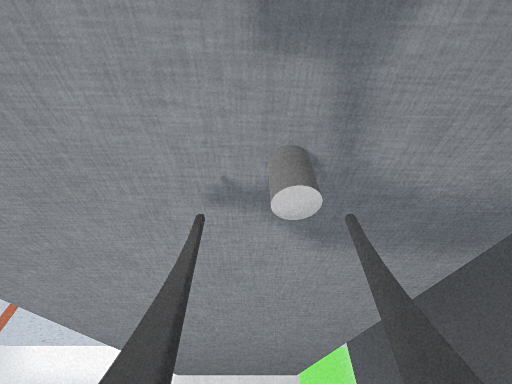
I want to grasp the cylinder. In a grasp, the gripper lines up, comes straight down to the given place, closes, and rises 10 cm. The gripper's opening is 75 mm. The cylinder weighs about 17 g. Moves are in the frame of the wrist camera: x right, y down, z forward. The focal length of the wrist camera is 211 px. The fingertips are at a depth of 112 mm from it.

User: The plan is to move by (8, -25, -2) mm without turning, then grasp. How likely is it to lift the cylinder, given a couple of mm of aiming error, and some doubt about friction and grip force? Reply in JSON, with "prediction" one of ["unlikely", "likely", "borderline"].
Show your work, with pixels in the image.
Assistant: Open fingertips: (219, 169) and (363, 169)
Their height above the table: 22 mm
Way in: clear.
The fingers overlap it by 13 mm from their tips.
They meet a corner or a slope.
That's too steep for friction to hold.
Answer: {"prediction": "unlikely"}

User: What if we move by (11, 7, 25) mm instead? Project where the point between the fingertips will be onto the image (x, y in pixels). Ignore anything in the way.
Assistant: (287, 223)

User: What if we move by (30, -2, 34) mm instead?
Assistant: (314, 207)

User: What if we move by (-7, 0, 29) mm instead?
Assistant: (261, 211)

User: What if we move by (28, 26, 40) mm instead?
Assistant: (308, 245)

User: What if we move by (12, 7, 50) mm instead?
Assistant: (284, 218)

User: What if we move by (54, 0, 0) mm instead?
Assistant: (376, 216)

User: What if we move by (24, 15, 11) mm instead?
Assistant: (314, 240)

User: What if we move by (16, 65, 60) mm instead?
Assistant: (288, 287)
